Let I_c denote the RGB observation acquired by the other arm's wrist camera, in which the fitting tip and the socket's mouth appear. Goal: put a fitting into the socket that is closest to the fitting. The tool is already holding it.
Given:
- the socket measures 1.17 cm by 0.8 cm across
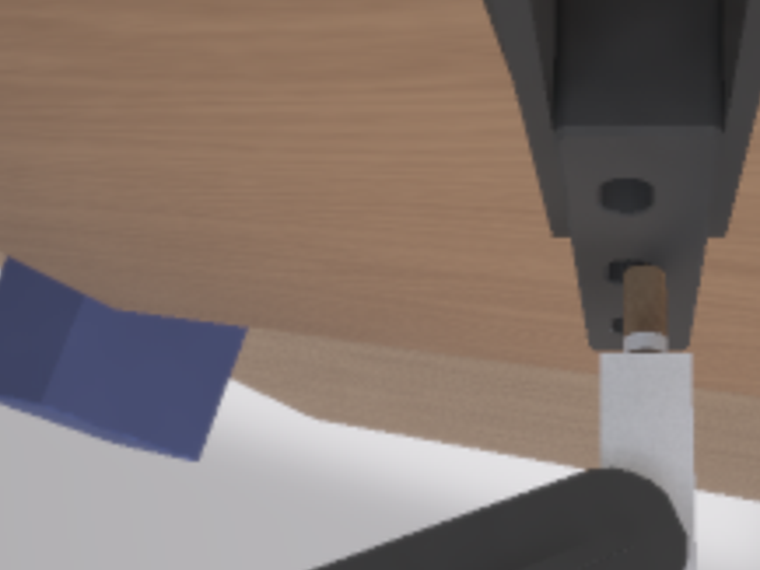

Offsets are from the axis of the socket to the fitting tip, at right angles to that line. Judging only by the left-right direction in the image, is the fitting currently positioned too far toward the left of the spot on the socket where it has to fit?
No

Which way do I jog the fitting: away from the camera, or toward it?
away

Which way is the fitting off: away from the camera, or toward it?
toward

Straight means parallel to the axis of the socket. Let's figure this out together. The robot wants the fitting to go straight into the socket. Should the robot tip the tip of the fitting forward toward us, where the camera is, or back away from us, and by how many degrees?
Forward toward us, 6.1 degrees.

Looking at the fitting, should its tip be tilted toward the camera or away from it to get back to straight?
toward
